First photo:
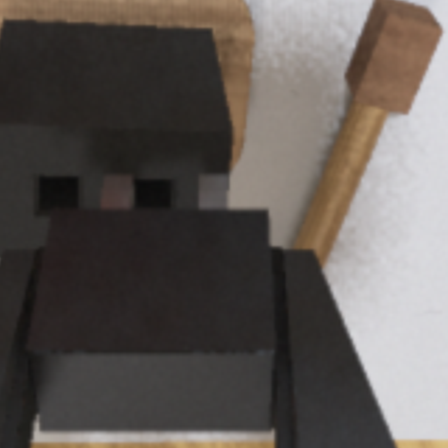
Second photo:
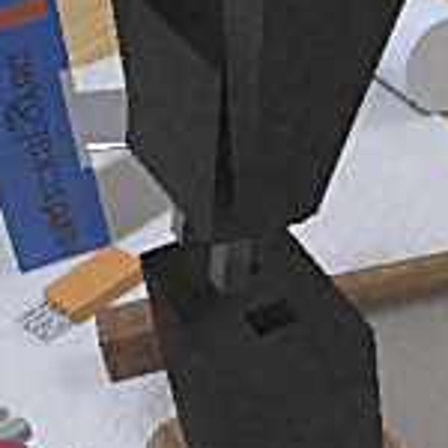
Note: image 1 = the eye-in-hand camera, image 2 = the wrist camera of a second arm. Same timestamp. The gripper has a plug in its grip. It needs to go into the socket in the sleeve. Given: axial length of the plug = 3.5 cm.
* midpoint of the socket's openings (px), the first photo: [105, 197]
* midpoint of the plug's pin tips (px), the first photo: [166, 186]
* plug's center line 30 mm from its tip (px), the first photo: [155, 362]
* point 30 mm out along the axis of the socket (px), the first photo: [103, 336]
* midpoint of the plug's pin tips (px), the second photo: [208, 258]
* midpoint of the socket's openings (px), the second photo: [248, 289]
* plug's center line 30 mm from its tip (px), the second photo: [221, 53]
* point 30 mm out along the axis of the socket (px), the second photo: [216, 82]
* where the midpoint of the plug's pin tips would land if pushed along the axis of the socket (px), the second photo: [209, 265]
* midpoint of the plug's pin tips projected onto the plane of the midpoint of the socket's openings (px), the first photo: [166, 182]
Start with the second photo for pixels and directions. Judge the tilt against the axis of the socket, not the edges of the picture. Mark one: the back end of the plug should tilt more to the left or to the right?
left
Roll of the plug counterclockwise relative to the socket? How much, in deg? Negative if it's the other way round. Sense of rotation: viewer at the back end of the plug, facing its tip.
5
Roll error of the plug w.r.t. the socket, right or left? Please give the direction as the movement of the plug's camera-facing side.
right
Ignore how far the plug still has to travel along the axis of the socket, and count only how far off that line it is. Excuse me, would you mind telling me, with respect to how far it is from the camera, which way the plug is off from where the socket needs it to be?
Too far from the camera
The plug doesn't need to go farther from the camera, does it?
No, it doesn't.
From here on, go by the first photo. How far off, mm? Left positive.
-7.9 mm
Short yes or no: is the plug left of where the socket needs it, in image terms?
No
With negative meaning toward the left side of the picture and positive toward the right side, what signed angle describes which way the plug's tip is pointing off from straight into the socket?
+5°
